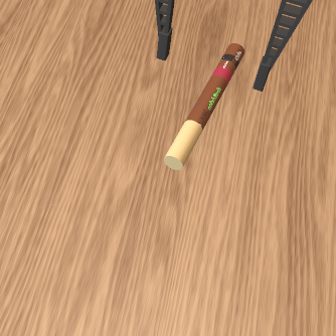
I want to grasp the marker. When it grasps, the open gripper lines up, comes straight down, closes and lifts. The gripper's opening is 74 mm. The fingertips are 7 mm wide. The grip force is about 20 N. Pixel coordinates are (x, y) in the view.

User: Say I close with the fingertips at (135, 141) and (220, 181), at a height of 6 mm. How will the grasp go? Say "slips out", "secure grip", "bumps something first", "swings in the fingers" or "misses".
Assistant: secure grip
